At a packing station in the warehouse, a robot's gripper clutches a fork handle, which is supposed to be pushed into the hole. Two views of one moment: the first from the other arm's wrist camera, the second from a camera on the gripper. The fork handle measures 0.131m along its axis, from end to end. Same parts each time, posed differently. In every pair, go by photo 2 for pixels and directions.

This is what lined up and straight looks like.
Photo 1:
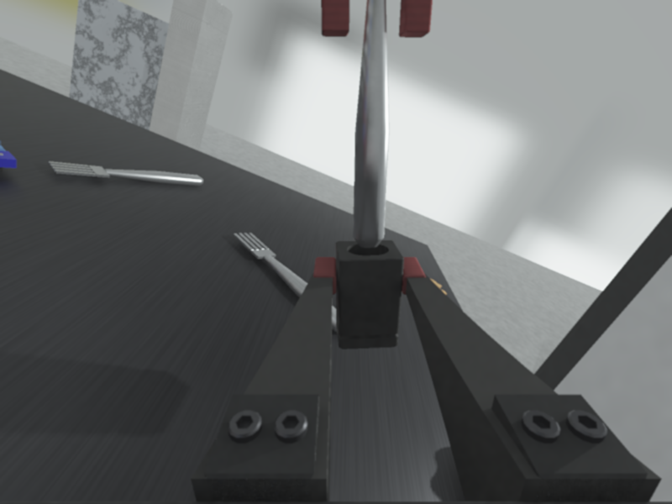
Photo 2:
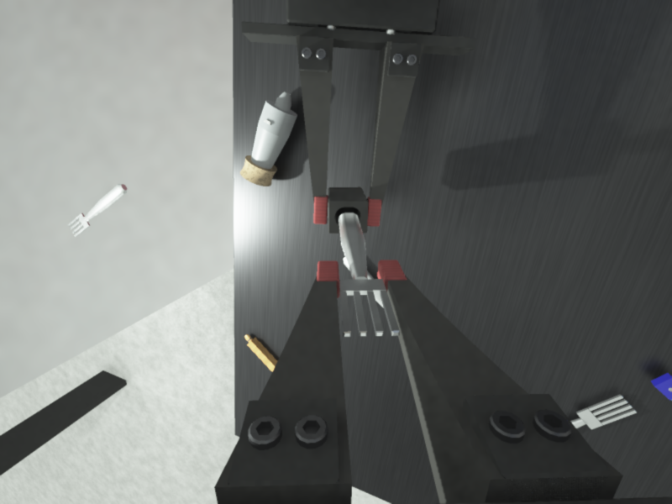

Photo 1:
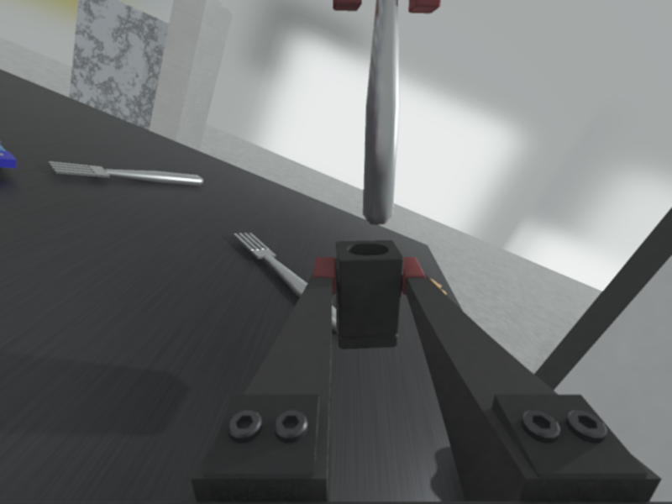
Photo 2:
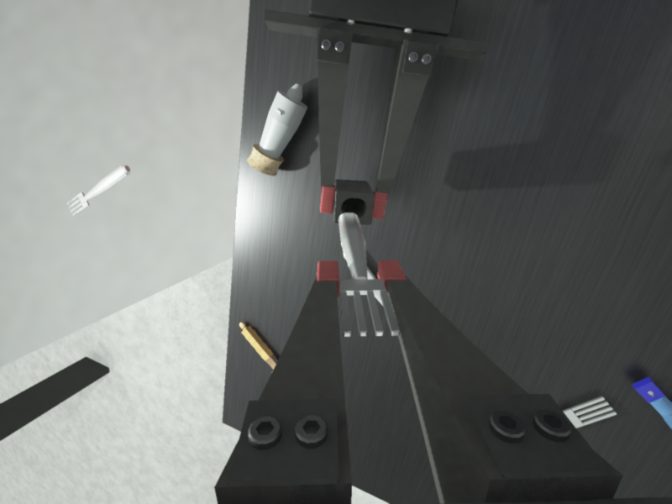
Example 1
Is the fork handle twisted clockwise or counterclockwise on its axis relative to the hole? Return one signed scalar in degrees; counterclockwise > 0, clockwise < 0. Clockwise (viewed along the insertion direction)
4

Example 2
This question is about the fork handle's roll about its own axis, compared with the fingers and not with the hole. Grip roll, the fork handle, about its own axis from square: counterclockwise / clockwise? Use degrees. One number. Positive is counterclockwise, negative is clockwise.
0

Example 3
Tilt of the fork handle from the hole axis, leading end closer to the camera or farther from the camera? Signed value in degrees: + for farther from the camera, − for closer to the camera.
0

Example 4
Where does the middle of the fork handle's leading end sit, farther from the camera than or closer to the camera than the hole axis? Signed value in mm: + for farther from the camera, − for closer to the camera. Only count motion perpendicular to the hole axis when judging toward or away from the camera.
2.7

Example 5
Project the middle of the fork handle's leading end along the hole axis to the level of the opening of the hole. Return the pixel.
[347, 213]

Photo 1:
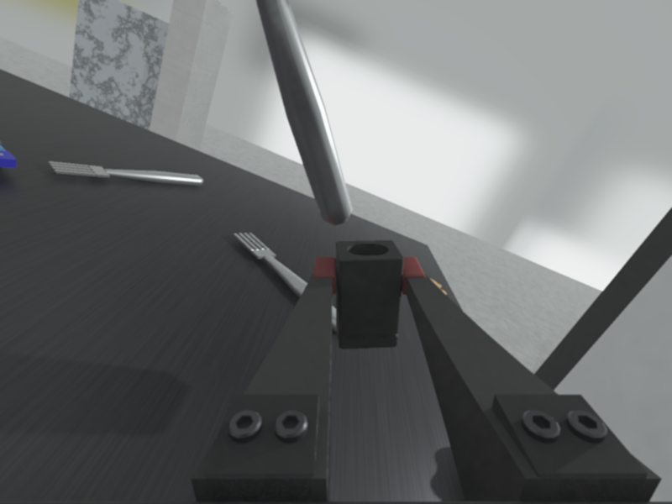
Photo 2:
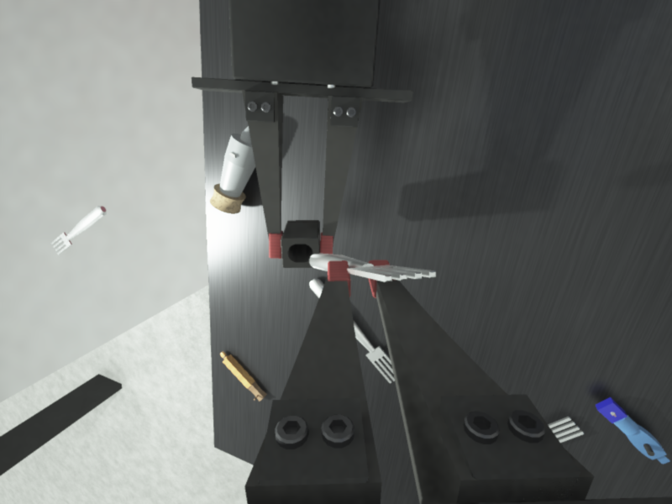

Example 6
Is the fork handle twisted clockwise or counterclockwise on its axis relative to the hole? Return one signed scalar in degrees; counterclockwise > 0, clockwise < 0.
0

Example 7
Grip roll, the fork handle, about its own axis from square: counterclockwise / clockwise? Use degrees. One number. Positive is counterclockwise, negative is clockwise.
3

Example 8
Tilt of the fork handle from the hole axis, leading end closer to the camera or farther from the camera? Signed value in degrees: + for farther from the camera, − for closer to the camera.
23

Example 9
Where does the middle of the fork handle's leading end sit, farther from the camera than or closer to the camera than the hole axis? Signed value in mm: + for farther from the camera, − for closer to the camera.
-1.8

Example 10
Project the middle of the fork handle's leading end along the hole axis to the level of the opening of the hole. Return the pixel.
[318, 253]
